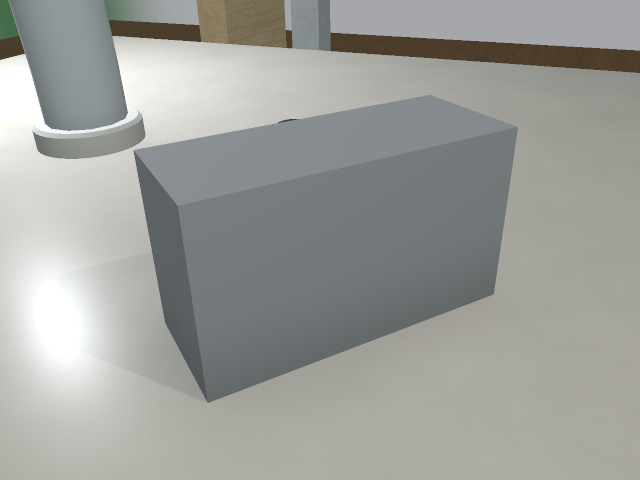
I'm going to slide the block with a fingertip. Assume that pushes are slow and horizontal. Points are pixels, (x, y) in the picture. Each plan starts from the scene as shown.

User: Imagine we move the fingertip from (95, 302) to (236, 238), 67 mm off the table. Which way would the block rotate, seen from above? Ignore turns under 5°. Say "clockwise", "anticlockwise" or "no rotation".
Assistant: no rotation

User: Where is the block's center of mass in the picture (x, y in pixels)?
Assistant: (332, 229)

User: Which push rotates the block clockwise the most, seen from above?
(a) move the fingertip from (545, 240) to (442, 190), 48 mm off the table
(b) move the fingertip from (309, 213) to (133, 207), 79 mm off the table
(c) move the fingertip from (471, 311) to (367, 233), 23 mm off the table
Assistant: (b)

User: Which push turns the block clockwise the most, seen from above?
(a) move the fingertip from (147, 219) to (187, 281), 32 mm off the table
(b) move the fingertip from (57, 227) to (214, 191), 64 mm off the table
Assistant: (b)
